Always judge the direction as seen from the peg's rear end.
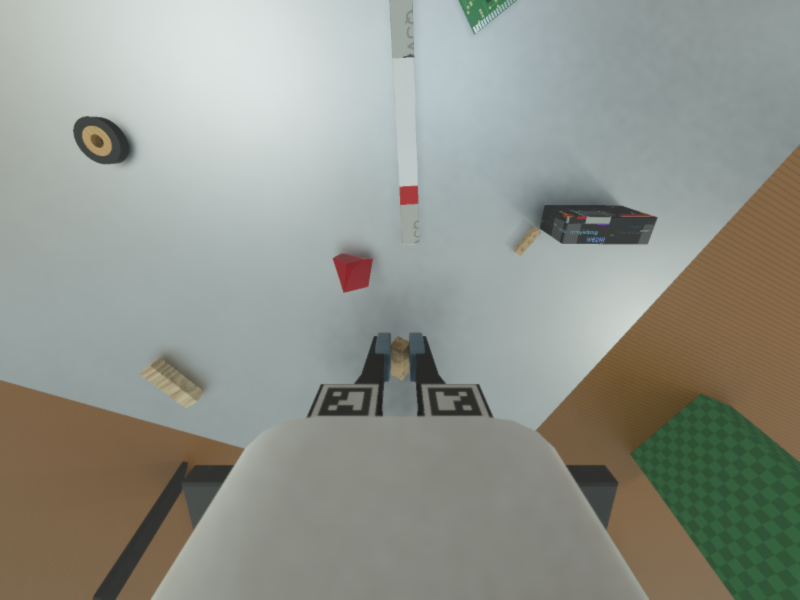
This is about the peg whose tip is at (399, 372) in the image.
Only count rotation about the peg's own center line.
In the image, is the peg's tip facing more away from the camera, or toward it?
Away

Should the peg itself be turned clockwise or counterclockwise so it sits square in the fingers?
Counterclockwise

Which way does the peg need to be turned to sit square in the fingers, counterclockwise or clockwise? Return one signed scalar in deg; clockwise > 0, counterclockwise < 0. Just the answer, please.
-31.5
